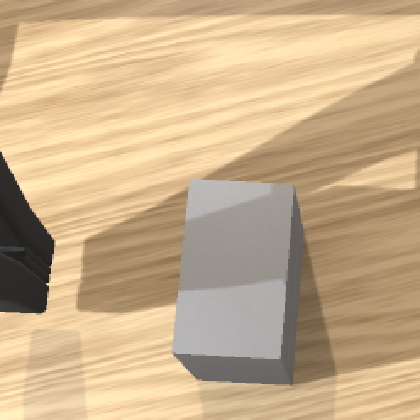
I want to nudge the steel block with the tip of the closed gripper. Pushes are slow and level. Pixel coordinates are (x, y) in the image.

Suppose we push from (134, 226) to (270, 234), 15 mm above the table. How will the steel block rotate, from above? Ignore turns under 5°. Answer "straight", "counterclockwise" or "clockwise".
clockwise
